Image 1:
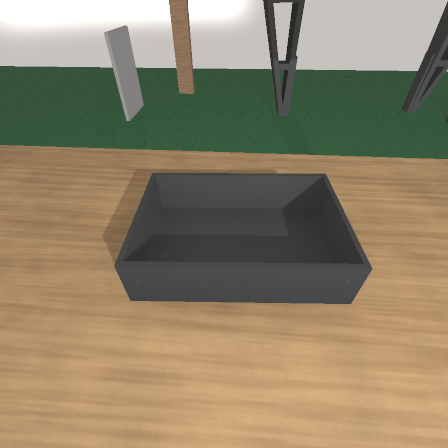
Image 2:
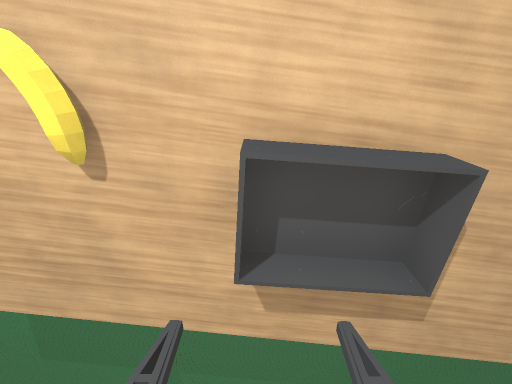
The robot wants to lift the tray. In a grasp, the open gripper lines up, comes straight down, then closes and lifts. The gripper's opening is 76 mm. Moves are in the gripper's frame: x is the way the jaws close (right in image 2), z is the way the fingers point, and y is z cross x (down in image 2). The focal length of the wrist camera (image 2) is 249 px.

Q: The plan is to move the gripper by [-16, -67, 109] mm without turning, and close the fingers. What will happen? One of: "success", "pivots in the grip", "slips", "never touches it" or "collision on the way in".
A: collision on the way in
